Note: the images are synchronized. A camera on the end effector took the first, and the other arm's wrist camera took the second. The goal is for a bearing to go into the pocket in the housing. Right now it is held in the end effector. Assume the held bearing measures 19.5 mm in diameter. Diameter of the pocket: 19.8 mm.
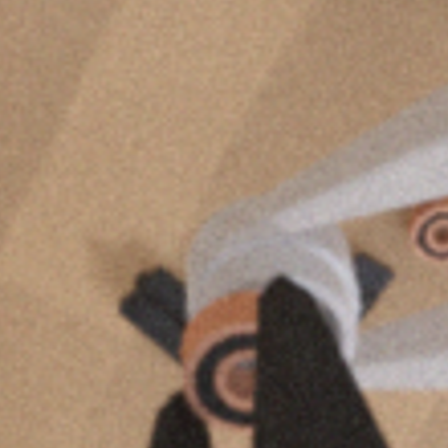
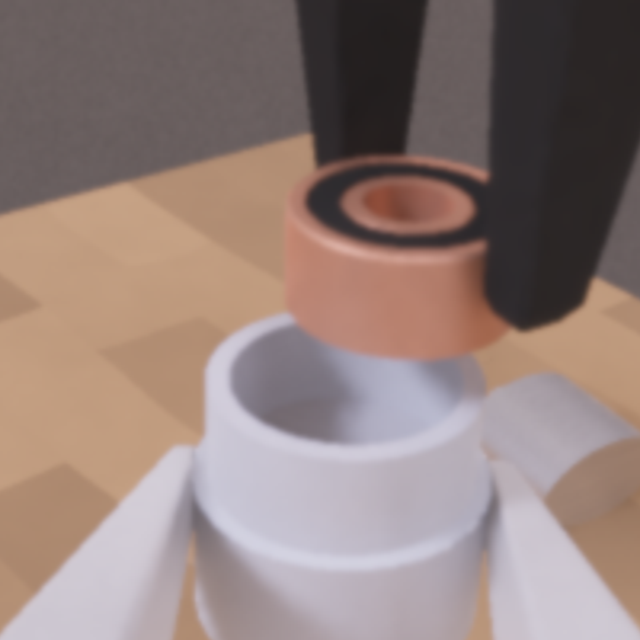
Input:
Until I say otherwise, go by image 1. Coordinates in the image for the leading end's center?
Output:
(248, 348)

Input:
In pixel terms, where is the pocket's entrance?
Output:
(277, 343)

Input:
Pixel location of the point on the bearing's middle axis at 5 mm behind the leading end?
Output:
(250, 366)

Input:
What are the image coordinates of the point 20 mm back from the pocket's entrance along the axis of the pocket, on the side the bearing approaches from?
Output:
(287, 419)

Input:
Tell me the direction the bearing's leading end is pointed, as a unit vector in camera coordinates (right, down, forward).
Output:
[0.11, -0.53, 0.84]

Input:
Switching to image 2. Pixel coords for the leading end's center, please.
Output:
(401, 298)

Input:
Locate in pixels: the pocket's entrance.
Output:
(346, 376)

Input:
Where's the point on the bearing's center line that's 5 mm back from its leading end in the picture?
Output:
(405, 244)

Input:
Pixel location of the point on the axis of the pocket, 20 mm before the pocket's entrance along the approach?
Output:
(357, 150)

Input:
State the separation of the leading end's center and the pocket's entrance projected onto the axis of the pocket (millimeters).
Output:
5.8 mm

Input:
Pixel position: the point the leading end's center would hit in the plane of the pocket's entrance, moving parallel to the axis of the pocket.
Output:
(397, 358)

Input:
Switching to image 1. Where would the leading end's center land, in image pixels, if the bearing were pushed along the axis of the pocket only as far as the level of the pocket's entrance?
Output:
(246, 327)

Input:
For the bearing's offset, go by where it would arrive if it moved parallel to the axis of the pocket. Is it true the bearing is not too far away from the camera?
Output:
Yes

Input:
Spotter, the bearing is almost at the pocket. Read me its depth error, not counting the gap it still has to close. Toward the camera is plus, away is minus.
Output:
+3.3 mm

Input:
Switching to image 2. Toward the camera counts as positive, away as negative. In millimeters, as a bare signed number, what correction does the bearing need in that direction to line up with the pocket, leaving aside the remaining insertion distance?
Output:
3.5

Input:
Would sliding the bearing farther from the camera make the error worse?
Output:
Yes
